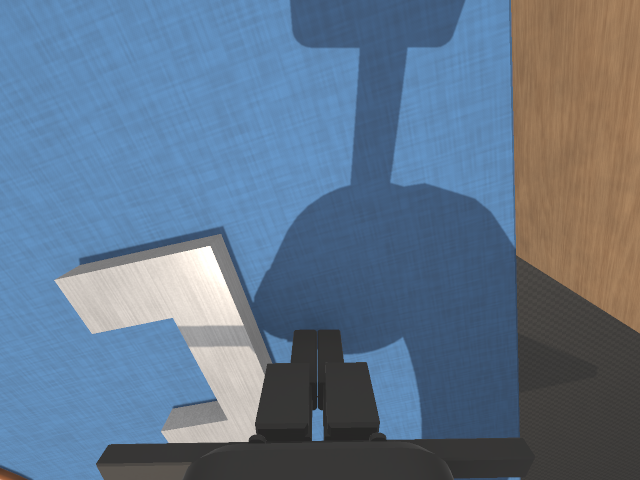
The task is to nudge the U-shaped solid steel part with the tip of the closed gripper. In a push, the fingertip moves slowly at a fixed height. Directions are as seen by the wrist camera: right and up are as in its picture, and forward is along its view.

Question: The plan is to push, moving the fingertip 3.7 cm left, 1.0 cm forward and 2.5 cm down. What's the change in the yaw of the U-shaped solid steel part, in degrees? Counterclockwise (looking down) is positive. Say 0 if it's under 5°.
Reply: -21

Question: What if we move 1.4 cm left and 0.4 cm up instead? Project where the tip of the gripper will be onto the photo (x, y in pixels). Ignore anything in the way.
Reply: [286, 334]

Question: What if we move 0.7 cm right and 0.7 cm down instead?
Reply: [332, 357]
